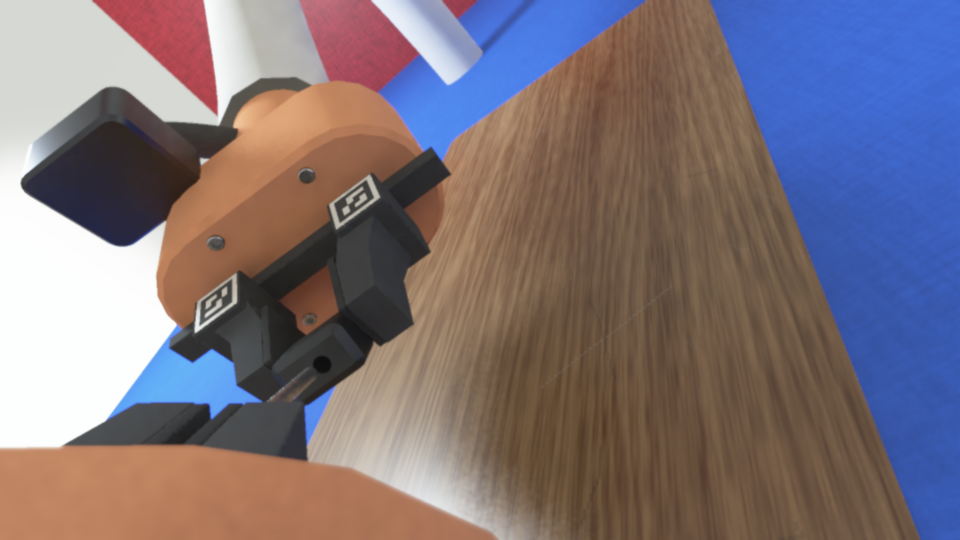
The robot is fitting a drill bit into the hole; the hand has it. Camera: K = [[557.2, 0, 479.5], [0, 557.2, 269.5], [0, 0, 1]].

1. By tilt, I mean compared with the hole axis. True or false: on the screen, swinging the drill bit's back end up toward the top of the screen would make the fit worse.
True
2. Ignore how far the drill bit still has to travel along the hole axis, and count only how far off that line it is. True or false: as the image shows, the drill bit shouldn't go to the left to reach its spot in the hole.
True
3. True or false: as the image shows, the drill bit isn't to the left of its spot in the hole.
False
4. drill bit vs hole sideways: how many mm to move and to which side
1.2 mm, right
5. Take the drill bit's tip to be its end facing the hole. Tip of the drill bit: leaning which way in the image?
Right
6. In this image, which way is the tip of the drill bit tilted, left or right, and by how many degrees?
Right, 3 degrees
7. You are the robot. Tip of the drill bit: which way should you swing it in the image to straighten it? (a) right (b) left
b
